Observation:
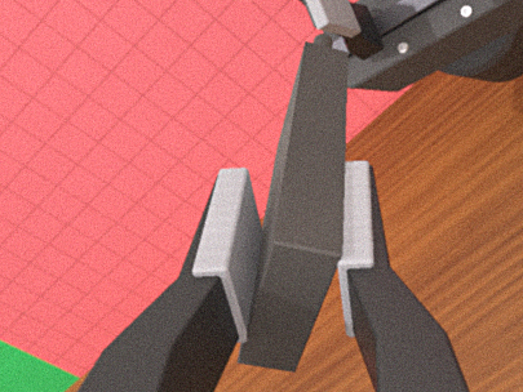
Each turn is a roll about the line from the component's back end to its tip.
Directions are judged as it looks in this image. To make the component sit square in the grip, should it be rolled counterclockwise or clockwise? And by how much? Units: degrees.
counterclockwise, 19.8°
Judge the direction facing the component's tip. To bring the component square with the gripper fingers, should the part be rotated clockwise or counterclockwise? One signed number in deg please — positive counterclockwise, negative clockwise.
-19.8
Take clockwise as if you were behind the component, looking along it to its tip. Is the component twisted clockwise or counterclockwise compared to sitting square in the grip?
clockwise
